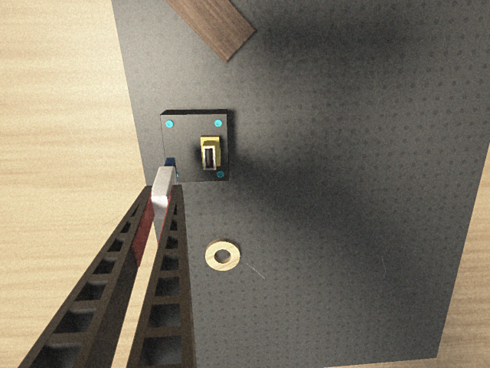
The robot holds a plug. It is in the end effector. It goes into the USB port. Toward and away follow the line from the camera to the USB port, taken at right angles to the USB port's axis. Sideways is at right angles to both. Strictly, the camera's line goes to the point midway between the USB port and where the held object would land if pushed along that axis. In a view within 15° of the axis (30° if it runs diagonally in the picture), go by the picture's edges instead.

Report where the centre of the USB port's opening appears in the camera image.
[209, 158]

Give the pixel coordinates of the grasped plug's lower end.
[172, 167]

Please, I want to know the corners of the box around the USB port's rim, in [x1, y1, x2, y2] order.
[204, 148, 213, 168]

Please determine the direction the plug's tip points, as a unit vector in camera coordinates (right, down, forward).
[-0.07, -0.53, 0.84]

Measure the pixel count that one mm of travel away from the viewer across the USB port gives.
1.6

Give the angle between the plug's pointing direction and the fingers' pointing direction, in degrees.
0°

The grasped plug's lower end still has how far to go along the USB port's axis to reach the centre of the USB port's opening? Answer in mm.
10.5 mm

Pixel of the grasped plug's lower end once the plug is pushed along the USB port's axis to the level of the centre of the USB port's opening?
[175, 161]

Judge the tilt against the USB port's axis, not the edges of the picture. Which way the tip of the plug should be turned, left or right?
It should be turned to the right.

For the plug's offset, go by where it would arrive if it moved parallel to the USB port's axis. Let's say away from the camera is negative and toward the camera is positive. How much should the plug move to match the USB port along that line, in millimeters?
+9.0 mm

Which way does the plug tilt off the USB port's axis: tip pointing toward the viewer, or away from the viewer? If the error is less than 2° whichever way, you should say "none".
Toward

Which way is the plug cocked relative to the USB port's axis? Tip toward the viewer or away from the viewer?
Toward

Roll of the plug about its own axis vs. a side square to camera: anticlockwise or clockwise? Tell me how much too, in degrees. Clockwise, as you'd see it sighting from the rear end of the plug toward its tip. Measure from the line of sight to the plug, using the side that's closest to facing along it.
Anticlockwise, 20°
